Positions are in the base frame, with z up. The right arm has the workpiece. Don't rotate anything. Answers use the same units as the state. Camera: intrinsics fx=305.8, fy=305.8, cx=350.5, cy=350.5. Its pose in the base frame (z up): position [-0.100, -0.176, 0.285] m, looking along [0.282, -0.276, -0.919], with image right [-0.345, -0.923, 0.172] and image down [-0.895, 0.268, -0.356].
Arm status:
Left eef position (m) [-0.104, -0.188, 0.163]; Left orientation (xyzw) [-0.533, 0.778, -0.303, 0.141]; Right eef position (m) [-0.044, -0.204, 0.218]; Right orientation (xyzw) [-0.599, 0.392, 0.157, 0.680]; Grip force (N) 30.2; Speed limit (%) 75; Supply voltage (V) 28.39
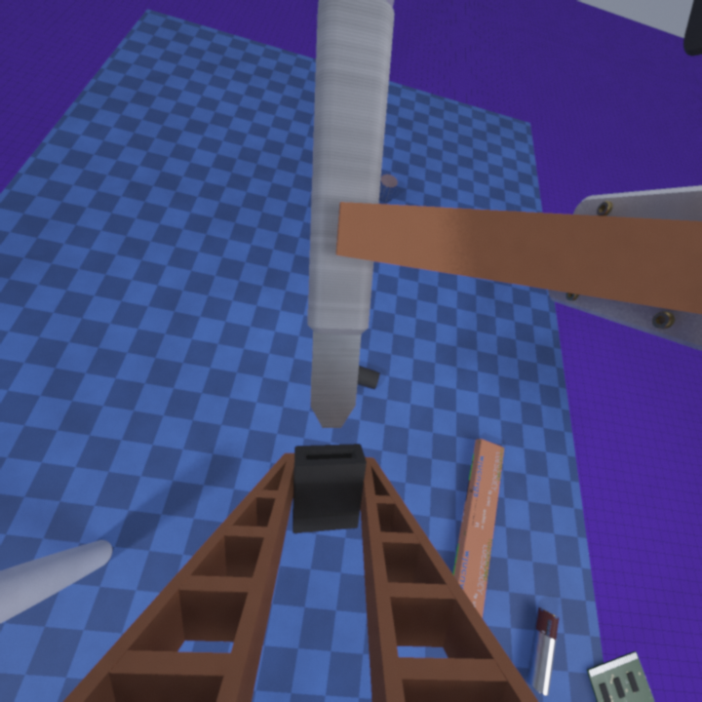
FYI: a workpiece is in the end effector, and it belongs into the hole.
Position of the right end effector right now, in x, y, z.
[-0.044, -0.204, 0.218]
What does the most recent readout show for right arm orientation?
[-0.599, 0.392, 0.157, 0.680]
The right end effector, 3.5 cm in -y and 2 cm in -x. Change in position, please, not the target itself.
[-0.020, -0.035, 0.000]
